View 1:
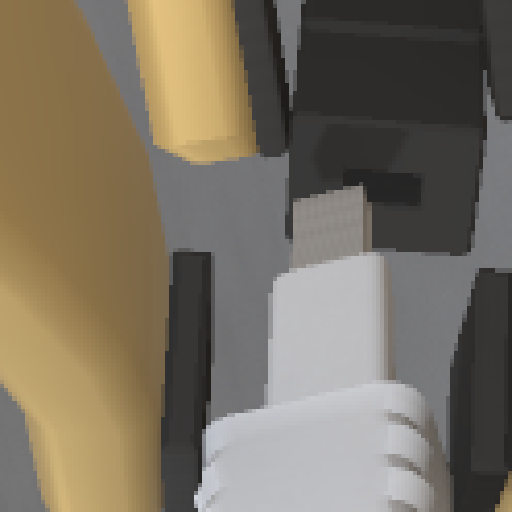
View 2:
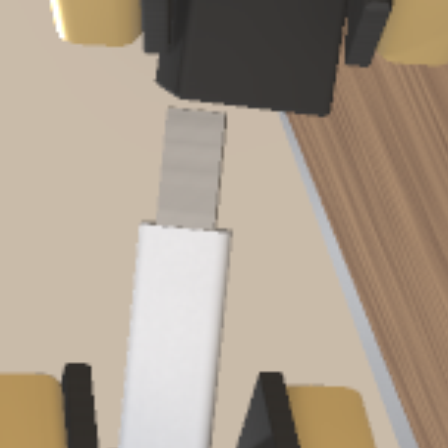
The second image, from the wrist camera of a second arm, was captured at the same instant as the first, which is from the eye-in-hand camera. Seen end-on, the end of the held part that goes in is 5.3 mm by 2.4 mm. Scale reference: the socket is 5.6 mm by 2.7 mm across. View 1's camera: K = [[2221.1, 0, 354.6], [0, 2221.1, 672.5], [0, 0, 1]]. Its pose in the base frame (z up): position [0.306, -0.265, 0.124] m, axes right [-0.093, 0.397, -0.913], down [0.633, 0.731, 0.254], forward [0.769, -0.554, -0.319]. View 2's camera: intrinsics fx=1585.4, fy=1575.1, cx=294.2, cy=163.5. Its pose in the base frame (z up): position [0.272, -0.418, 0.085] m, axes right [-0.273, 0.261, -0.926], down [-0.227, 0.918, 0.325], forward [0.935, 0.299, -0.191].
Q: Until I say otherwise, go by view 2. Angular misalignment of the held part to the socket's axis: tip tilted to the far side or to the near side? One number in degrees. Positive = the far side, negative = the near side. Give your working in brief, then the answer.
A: Tip at (197, 110)
30 mm back along its center line: (166, 432)
If it were straight, that would be at (151, 424)
The difference has a component of 6.9 px to the near side
At about 3.24 px/mm, that's 6.9 / 3.24 = 2.1 mm
Its rear end leans asin(2.1 / 30) = 4° that way, so its tip points to the far side
So: 4
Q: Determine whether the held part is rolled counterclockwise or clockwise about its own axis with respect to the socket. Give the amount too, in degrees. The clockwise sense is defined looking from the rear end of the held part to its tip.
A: 19 degrees counterclockwise
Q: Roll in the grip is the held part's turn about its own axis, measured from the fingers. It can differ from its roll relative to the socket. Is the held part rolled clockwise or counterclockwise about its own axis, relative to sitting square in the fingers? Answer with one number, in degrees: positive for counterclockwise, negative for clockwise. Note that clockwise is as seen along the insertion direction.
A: 19
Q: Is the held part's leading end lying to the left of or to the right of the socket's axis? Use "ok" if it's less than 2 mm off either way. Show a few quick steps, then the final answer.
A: Tip at (197, 110), socket at (240, 101)
Gap along the axis ≈ 1.4 mm
Pushed straight in, it lands at (199, 95)
Its miss has a component of 41.1 px left
Scale that way ≈ 11.01 px/mm
Offset = 41.1 / 11.01 = 3.7 mm
So: left
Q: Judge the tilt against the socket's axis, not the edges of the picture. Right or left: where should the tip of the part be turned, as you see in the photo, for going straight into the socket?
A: right
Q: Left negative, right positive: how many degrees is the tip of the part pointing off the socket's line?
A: -3°
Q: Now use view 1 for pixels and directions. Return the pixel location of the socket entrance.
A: (383, 189)
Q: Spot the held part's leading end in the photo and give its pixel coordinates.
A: (332, 205)
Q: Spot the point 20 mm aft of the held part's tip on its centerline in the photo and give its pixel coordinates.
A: (331, 359)
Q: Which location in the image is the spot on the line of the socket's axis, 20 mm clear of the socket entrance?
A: (376, 359)
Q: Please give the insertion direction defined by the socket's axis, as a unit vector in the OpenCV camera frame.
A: [0.03, -0.73, 0.69]
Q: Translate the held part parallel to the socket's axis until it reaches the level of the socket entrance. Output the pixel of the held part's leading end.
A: (333, 194)
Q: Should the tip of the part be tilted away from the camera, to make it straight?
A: No
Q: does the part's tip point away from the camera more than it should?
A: yes
